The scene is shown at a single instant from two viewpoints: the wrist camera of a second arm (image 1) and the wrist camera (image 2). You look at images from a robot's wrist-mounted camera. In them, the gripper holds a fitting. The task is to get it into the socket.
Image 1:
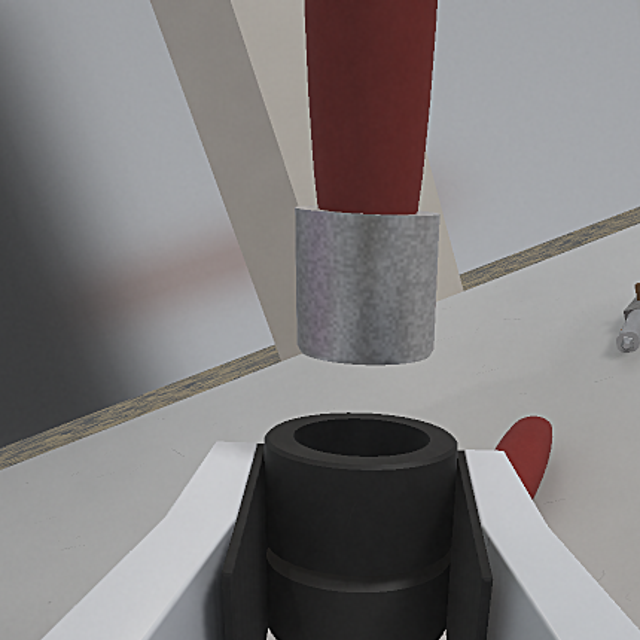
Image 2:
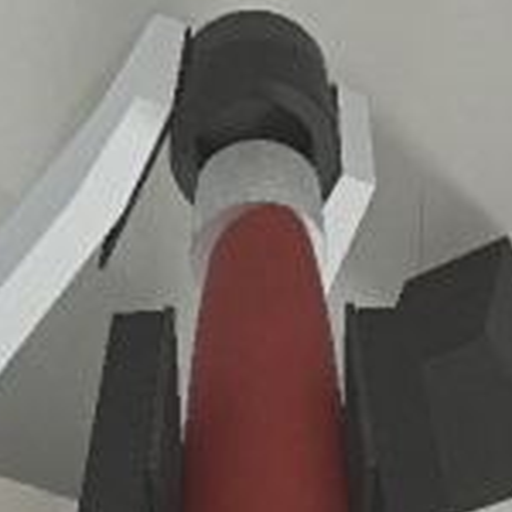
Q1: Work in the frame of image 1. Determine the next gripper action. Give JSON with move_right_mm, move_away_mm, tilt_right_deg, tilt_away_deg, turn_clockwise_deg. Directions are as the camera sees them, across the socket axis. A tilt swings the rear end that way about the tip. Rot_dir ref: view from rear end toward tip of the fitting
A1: {"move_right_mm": -0.2, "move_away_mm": -0.1, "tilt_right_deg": 0, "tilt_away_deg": 0, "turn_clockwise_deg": 0}
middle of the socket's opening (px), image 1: (362, 436)
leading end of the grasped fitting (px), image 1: (365, 351)
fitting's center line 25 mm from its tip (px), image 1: (369, 82)
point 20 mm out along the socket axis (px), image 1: (366, 241)
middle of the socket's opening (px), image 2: (254, 155)
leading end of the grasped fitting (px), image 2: (257, 193)
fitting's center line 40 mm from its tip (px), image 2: (261, 435)
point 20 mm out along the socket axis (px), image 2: (257, 244)
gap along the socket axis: 9 mm
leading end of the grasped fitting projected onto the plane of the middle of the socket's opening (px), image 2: (256, 155)
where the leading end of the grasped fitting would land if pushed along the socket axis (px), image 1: (363, 436)
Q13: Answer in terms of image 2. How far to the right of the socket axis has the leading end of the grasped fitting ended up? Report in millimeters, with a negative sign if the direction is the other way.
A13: 0
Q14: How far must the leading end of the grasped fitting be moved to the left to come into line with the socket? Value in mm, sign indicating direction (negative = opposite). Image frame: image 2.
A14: 0
